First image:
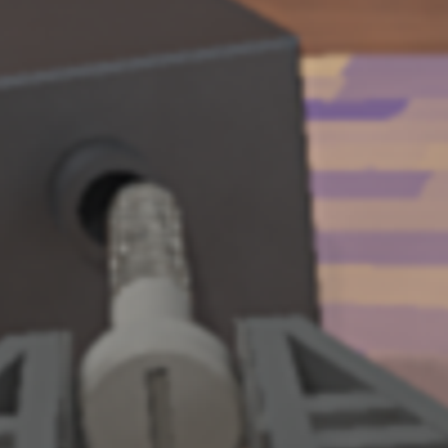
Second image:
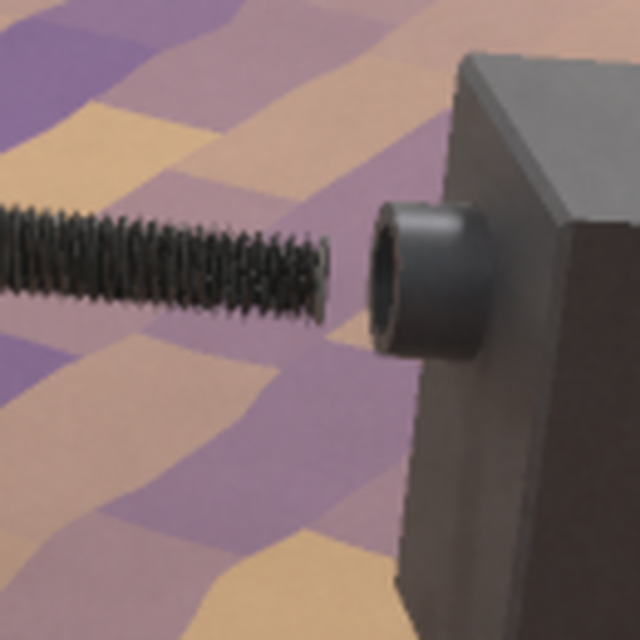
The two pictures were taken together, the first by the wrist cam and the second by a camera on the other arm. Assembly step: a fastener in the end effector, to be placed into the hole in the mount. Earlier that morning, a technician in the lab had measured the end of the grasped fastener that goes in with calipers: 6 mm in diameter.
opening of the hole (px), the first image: (116, 208)
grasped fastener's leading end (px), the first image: (143, 216)
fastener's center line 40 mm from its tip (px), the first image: (160, 416)
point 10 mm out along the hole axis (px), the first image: (145, 241)
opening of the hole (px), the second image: (383, 279)
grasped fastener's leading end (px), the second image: (326, 281)
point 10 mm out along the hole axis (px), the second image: (227, 270)
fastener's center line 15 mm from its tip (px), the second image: (88, 257)
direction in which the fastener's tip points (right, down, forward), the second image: [0.99, 0.10, 0.05]
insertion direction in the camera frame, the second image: [0.96, 0.01, 0.27]
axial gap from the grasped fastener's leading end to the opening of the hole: 3.9 mm
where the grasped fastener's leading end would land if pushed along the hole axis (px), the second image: (387, 285)
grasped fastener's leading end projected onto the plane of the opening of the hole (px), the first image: (132, 204)
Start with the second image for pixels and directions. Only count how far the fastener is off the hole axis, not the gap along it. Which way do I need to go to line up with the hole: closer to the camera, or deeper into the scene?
Deeper into the scene.
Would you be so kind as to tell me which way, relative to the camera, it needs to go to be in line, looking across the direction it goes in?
Away from the camera
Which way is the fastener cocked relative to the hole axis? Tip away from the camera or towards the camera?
towards
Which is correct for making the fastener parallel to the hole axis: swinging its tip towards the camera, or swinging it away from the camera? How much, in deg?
away, 13 deg
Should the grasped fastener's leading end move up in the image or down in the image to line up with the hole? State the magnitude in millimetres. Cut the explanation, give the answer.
up, 0.4 mm
